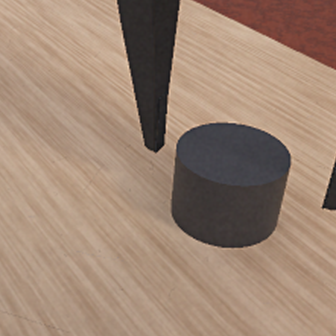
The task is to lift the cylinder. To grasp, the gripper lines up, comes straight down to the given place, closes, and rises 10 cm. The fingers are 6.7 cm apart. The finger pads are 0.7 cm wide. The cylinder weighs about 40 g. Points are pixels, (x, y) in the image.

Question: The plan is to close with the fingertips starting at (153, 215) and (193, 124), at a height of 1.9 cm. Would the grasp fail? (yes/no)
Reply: yes
